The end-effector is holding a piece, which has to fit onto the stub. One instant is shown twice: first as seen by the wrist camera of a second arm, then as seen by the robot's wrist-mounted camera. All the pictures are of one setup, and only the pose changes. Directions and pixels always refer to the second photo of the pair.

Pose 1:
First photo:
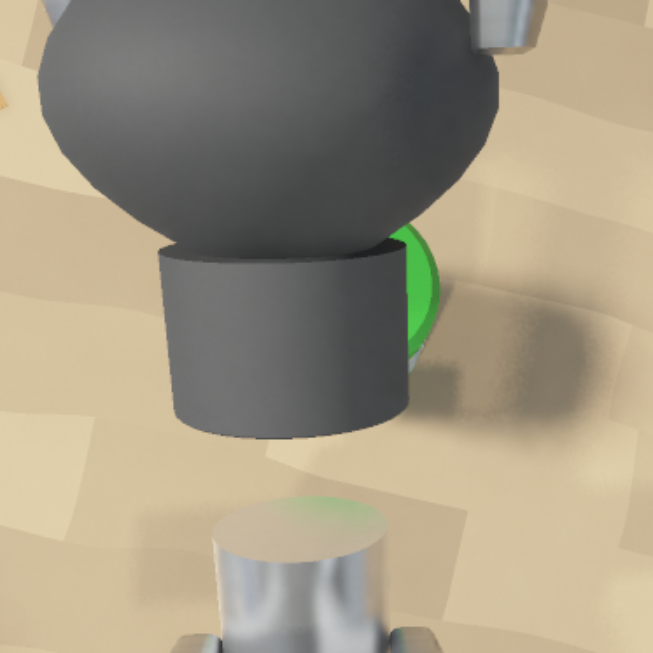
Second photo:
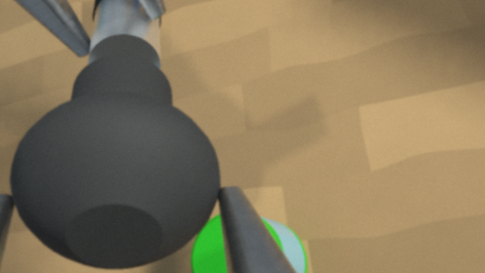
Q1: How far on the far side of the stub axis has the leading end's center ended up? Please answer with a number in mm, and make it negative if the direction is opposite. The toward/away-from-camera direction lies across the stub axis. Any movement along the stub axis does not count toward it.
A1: 0
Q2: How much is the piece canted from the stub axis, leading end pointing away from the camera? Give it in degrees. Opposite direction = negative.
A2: 0
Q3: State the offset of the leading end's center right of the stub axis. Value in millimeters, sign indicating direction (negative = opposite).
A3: 0
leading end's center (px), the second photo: (122, 95)
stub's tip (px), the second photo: (124, 65)
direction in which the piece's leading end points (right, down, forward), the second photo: [-0.08, -0.61, 0.79]

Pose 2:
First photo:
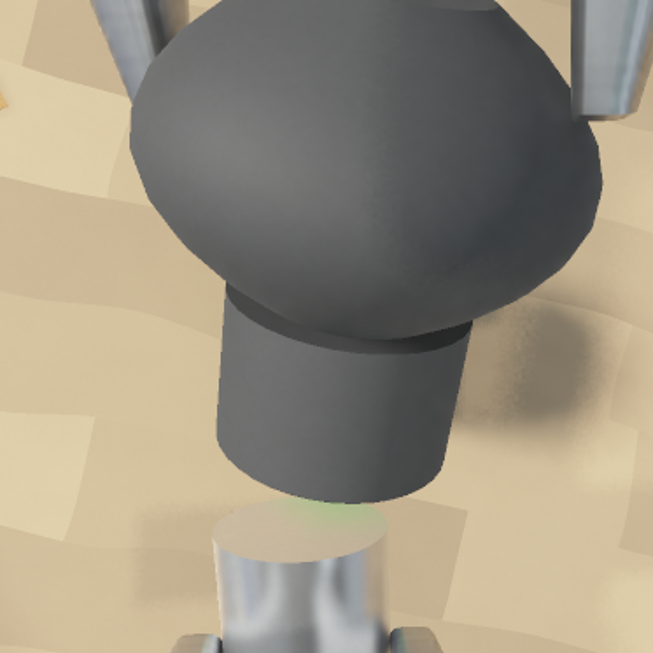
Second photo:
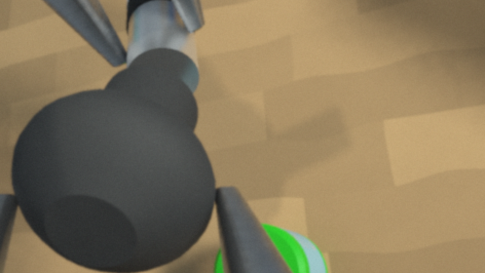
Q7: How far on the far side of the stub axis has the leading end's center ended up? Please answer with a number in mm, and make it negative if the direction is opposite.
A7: 2
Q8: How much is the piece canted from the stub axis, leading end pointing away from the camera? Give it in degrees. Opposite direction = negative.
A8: 7
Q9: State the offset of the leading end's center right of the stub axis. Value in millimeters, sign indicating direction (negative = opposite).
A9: -4
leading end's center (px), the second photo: (150, 108)
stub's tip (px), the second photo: (162, 78)
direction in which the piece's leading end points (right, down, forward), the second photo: [0.17, -0.52, 0.84]

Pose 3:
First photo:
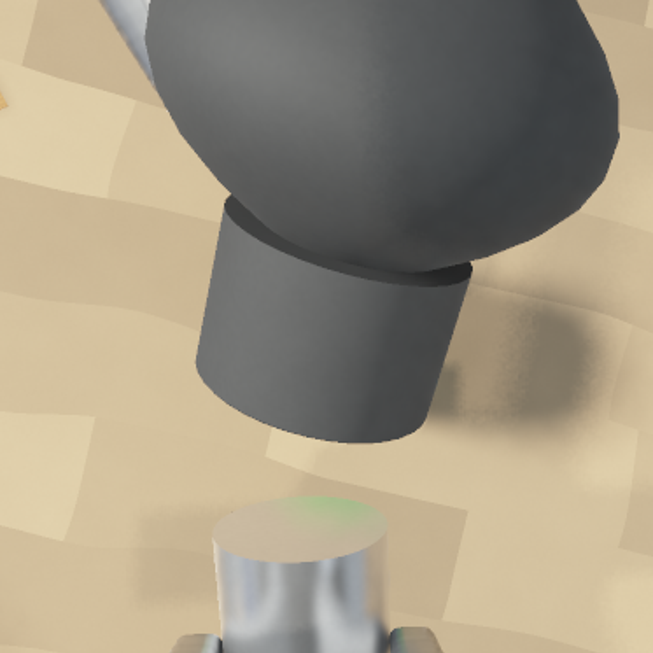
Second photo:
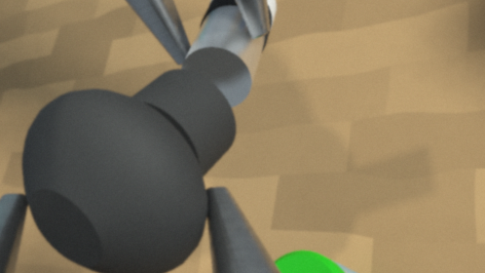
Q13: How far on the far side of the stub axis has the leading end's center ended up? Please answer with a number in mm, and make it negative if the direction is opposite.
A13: 1
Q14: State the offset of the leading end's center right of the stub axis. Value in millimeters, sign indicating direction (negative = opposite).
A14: -3
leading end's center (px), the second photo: (192, 114)
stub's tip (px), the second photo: (215, 79)
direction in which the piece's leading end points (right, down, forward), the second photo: [0.52, -0.47, 0.71]

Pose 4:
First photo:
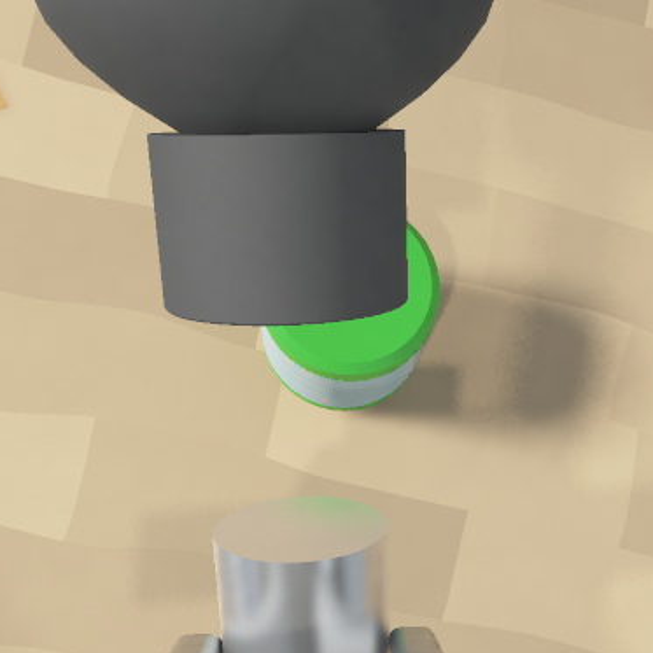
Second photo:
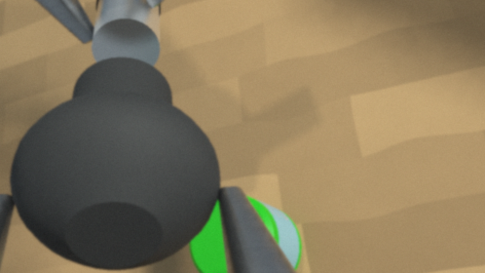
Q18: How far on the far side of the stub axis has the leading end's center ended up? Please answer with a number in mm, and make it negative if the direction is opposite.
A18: 0
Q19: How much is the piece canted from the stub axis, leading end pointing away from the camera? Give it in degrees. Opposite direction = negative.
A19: 0
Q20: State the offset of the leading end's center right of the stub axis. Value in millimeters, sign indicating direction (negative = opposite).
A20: 0
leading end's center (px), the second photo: (123, 98)
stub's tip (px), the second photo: (126, 48)
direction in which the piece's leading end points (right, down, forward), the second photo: [-0.08, -0.59, 0.81]

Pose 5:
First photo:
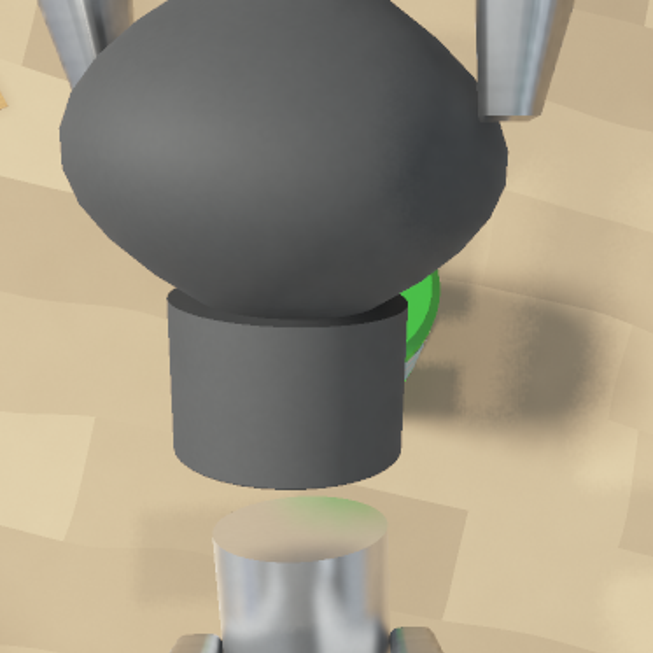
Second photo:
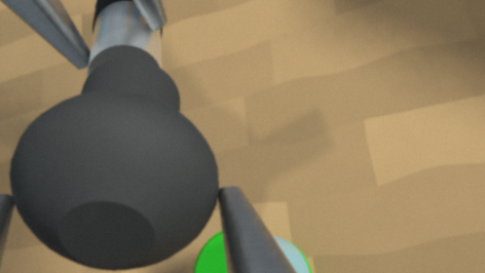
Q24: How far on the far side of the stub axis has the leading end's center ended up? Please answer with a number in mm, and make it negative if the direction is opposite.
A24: 1
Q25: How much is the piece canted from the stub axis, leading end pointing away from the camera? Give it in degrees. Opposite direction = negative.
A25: 0
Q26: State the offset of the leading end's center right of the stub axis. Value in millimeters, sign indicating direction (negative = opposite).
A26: 2
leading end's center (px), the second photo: (131, 100)
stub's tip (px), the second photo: (124, 77)
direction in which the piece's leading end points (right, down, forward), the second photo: [0.00, -0.58, 0.82]
